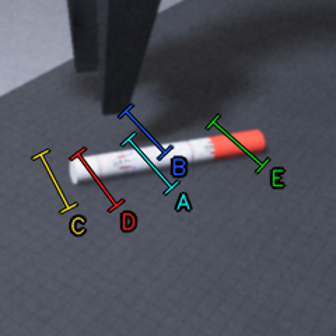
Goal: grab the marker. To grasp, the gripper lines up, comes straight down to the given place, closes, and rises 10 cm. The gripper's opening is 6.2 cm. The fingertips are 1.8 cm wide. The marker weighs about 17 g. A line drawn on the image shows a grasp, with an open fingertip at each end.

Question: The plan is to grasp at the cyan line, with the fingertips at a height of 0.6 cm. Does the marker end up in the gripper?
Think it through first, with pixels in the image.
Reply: Open fingertips: [128, 139] and [171, 187]
Way in: clear.
The fingers overlap it by 1.0 cm from their tips.
Width at the pads: 1.6 cm
Once gripped, the pads press on it head-on.
Weight: about 17 g
Center of mass: [170, 155], 1.6 cm horizontally from the middle of where it's gripped
The pads can hold that.
Answer: Yes
